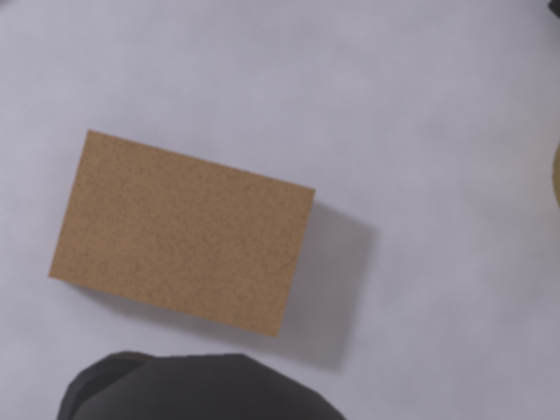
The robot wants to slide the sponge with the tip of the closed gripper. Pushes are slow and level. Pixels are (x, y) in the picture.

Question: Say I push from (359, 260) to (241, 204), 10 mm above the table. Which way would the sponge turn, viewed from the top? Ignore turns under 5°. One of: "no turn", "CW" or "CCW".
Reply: CCW
